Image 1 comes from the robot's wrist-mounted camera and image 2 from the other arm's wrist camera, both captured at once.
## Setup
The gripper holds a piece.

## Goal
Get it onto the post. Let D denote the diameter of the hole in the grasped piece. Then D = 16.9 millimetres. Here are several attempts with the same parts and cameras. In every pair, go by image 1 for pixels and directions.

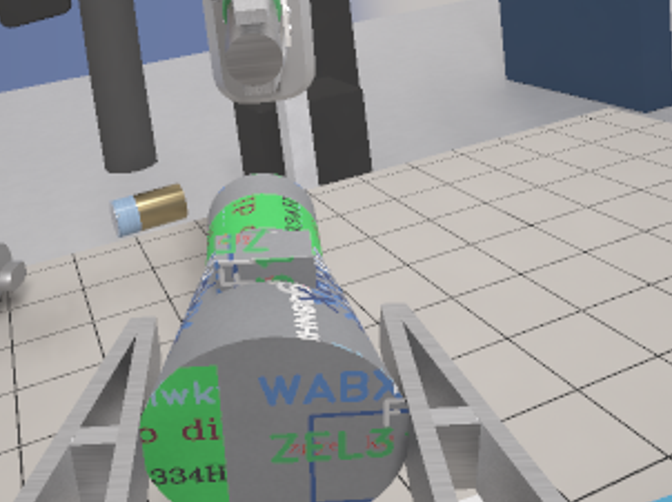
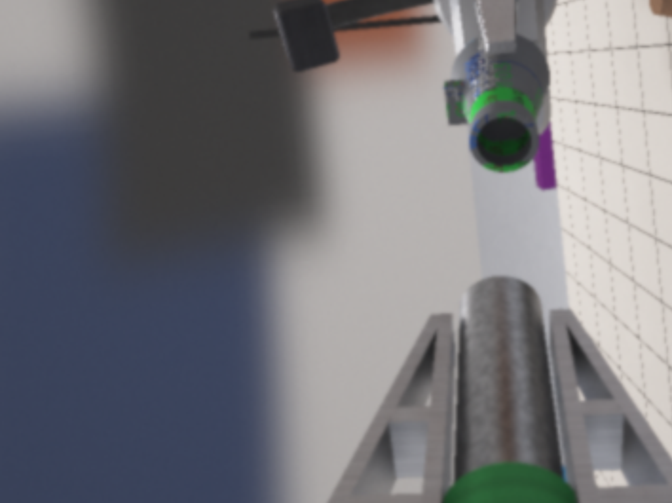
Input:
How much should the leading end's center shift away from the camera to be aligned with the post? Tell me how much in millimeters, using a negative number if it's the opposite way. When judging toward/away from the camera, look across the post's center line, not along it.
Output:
-3.4

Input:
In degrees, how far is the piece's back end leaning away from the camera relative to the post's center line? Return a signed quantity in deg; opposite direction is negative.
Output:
1

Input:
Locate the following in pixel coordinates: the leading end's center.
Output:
(261, 218)

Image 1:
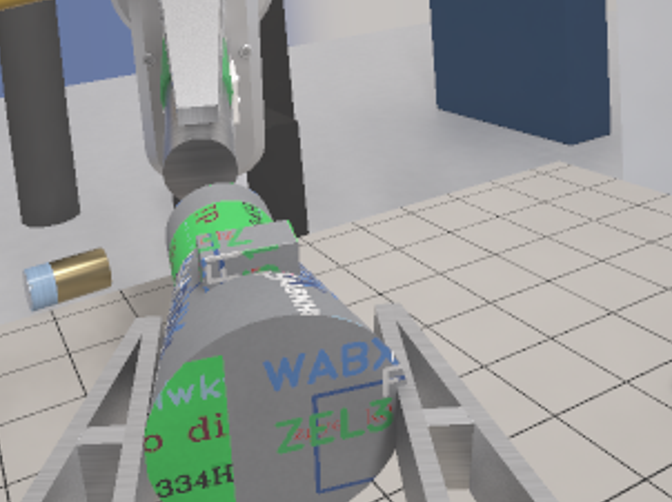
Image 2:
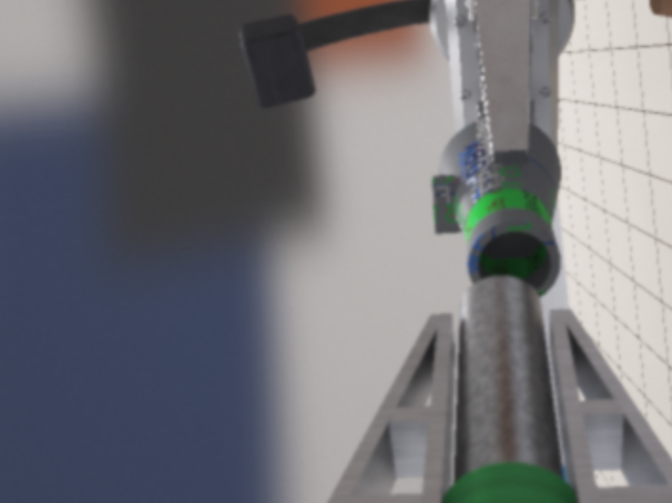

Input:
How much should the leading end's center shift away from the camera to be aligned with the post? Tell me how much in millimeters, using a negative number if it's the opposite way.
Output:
-3.5

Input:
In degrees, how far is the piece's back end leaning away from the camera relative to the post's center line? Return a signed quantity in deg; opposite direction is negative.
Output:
-2

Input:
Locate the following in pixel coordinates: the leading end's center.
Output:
(218, 230)

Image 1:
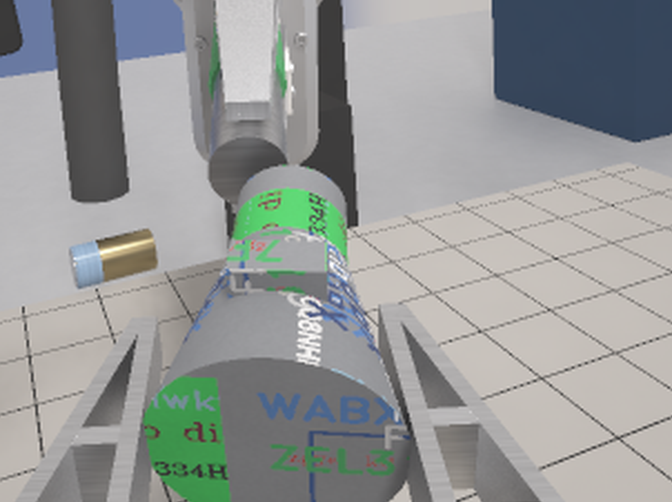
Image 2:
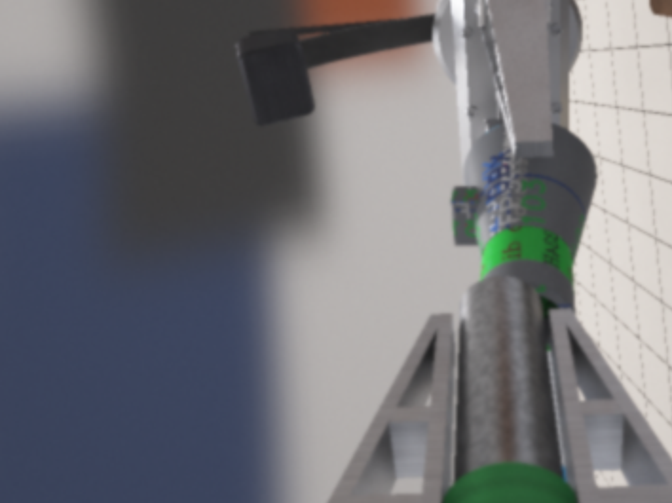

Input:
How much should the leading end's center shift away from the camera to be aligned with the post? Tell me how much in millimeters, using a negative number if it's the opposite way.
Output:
-5.2

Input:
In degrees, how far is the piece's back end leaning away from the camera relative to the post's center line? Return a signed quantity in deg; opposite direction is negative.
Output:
5

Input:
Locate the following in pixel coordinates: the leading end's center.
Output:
(291, 207)
